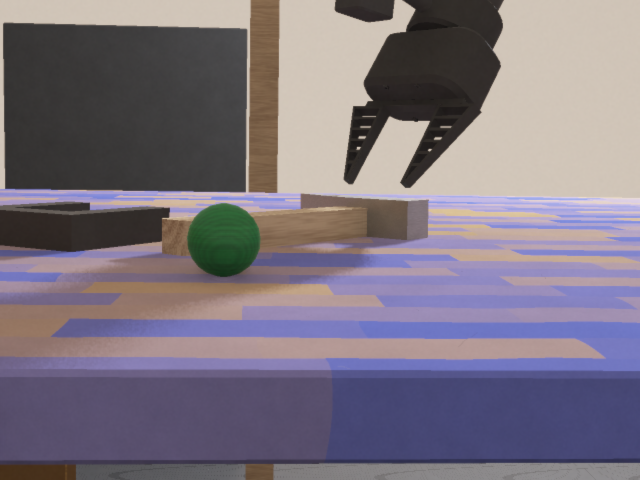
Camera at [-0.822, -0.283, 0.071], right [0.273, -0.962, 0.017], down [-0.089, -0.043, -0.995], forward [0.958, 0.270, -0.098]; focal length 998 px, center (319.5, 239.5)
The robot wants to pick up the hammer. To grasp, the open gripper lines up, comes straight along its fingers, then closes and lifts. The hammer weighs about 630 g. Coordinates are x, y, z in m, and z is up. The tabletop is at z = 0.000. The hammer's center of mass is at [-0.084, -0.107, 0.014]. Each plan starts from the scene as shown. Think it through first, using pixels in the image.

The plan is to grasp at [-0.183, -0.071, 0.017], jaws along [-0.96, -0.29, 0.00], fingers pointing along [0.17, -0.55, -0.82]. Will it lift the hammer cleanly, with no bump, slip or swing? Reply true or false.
Open fingertips: [275, 217] and [273, 224]
Their height above the table: 0.017 m
Way in: a finger hits the hammer at [270, 210].
Answer: false

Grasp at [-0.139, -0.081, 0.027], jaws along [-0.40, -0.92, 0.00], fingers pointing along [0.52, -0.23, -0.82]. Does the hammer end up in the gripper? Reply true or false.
Open fingertips: [277, 200] and [338, 204]
Their height above the table: 0.027 m
Way in: clear.
Between the pads: nothing. They close 0.004 m short of it.
Answer: false
